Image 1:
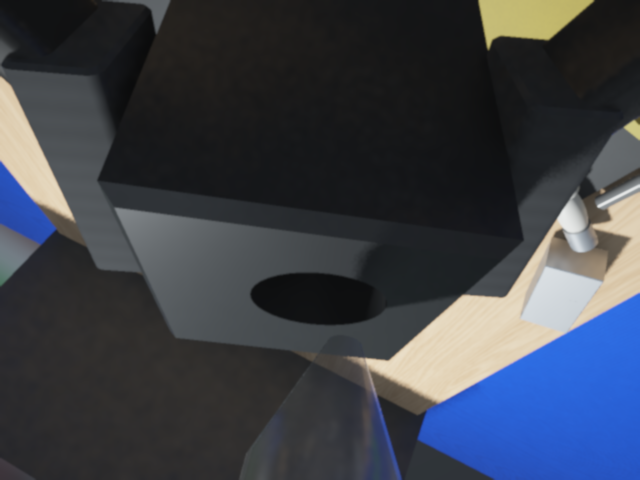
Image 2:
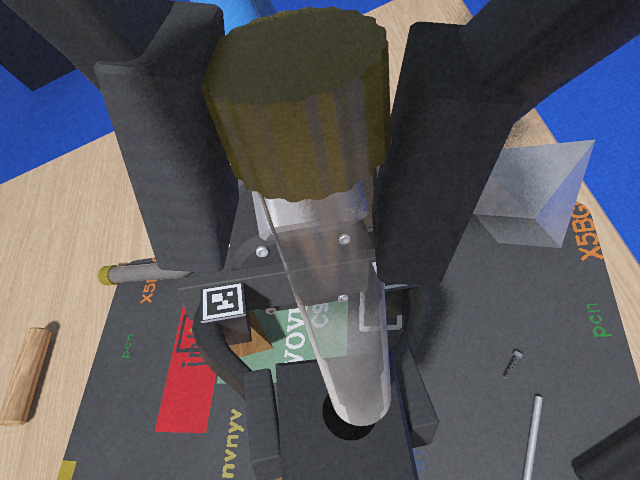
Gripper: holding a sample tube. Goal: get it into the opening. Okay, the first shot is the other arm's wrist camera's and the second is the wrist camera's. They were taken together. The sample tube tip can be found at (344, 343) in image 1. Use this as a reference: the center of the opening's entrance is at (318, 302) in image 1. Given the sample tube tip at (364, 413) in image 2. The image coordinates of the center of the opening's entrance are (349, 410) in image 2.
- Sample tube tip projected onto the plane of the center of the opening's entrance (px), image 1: (346, 311)
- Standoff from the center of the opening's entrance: 4.0 mm
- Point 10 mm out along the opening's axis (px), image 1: (311, 388)
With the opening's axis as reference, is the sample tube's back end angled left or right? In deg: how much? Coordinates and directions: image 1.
7° left
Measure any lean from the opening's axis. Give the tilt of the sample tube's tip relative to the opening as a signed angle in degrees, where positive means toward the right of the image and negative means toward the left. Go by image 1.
+7°
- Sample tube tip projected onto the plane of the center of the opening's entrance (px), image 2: (363, 416)
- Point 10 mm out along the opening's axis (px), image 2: (352, 402)
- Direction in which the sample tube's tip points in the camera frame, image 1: [0.19, -0.76, 0.62]
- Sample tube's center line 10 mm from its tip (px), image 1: (330, 428)
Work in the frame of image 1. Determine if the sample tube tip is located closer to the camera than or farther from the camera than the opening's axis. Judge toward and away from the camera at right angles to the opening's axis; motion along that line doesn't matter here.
Farther
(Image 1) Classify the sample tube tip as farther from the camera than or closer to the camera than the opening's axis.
Farther
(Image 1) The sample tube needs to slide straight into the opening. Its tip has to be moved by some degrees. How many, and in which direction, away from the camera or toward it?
9 degrees, toward the camera.
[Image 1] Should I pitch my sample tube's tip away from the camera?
No.
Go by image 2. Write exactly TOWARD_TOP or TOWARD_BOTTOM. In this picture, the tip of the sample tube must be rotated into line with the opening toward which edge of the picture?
TOWARD_TOP
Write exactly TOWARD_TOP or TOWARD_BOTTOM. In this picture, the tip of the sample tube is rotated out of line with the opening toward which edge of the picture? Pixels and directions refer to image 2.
TOWARD_BOTTOM
